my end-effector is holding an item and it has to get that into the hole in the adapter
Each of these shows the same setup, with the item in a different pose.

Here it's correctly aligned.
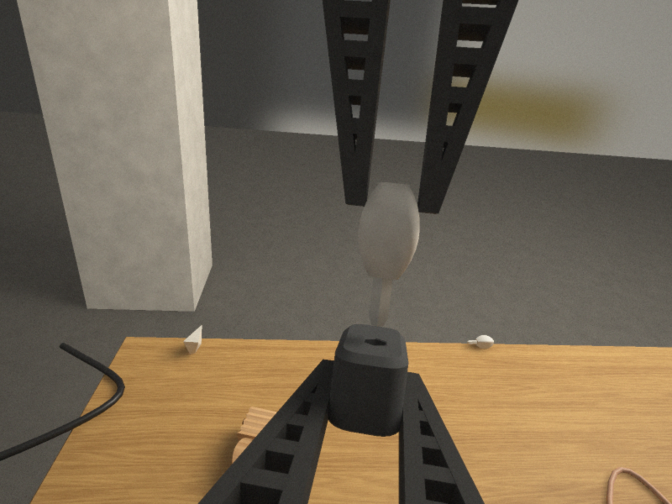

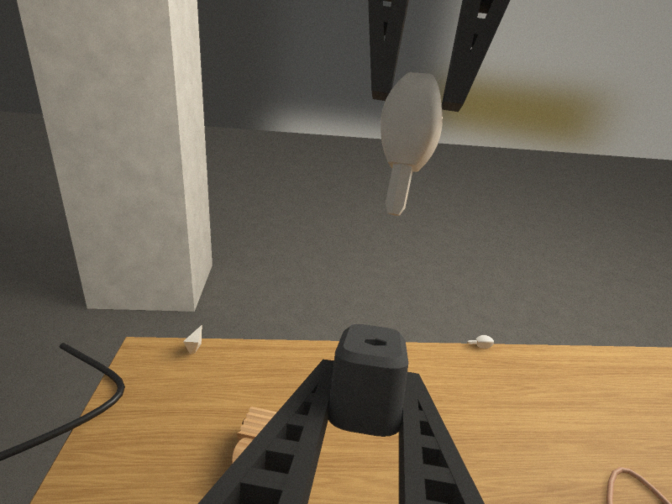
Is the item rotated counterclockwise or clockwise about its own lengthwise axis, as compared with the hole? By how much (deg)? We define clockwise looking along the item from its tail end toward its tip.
clockwise, 11°

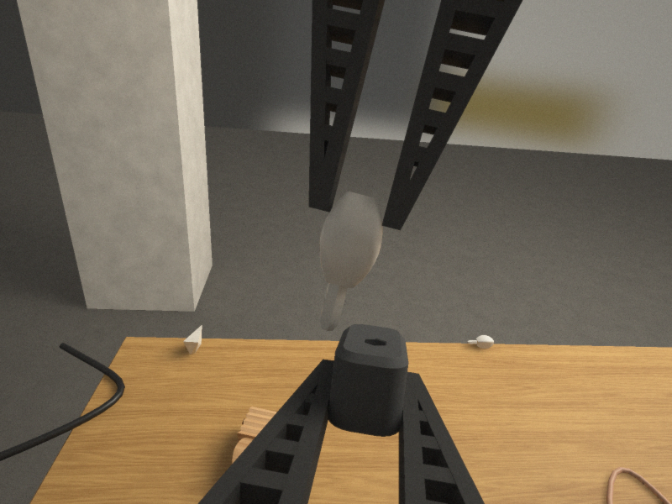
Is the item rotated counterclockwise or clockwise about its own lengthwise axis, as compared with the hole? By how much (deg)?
counterclockwise, 12°

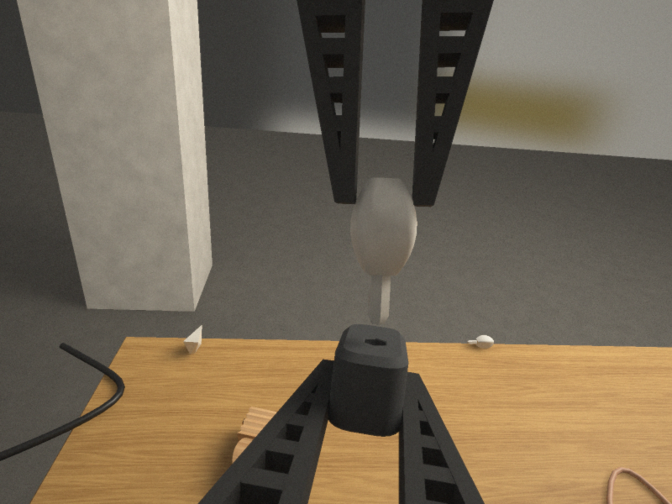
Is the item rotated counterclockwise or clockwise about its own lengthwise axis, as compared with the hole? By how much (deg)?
counterclockwise, 14°

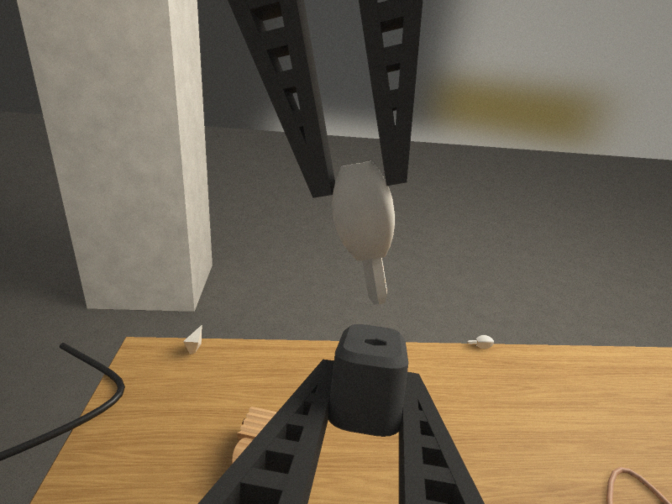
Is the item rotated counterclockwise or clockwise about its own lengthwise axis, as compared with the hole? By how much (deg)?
0°

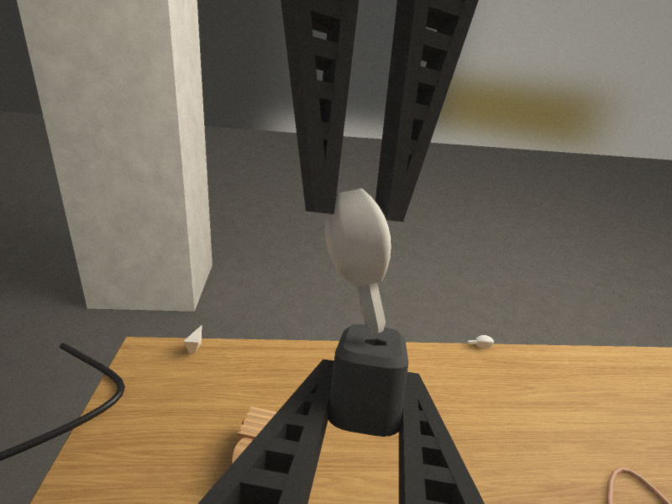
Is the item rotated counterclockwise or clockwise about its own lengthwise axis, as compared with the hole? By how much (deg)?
counterclockwise, 16°
